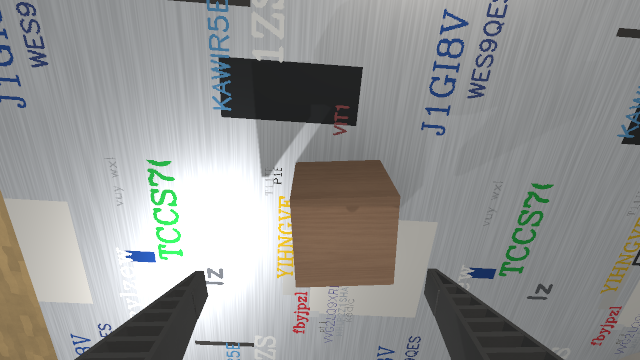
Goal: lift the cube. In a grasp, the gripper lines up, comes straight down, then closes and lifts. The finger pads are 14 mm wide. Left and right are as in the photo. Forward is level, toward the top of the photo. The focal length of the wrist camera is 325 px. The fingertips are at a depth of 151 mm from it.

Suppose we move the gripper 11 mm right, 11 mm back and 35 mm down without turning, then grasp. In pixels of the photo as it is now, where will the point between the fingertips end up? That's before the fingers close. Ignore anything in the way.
(335, 256)

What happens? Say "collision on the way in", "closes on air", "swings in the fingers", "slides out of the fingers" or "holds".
holds

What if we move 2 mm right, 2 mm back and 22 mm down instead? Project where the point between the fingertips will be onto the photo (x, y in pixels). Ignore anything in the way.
(319, 257)

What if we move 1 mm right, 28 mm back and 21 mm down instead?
(318, 296)

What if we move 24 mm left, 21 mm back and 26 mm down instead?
(274, 280)

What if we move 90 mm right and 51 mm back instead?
(487, 357)

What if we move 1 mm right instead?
(318, 282)

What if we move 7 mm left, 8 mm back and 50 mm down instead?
(304, 237)
